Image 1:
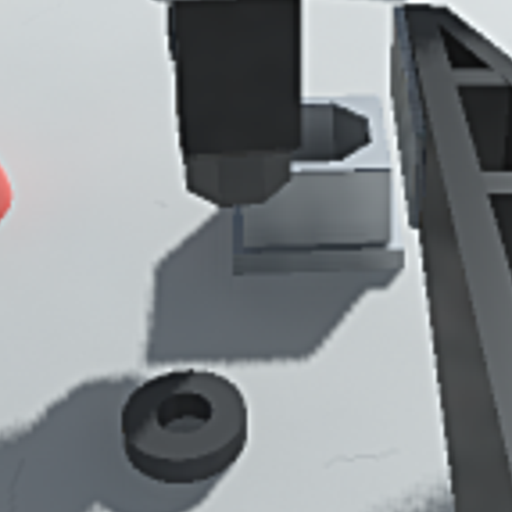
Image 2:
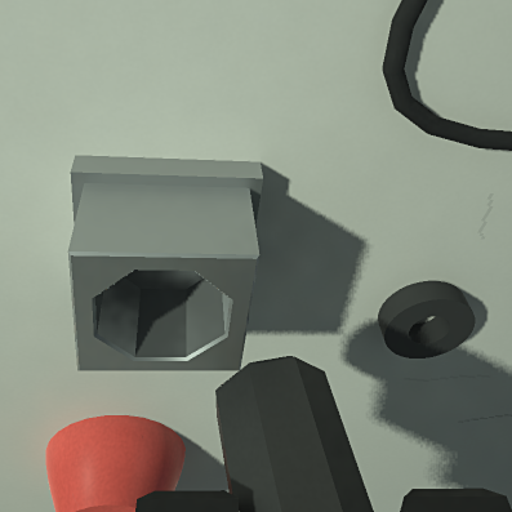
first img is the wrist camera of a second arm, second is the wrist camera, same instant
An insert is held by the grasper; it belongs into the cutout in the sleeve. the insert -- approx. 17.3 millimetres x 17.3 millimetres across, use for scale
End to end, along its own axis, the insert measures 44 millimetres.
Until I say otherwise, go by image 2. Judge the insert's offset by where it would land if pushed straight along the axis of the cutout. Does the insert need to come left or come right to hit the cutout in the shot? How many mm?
Left, 15.7 mm
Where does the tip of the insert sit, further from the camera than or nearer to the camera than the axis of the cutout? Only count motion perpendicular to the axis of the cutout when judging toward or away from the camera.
further
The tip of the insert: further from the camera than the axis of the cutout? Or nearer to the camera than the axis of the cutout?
further
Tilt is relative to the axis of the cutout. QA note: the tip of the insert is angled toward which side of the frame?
Left
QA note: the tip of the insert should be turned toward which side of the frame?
Right
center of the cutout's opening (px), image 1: (314, 131)
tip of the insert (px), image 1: (237, 175)
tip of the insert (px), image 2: (268, 388)
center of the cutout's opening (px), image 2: (162, 318)
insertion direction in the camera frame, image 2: [-0.07, -0.54, 0.84]
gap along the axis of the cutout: 2.7 mm
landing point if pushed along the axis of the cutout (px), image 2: (266, 373)
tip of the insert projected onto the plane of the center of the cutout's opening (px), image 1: (238, 188)
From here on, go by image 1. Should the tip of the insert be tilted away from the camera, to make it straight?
No
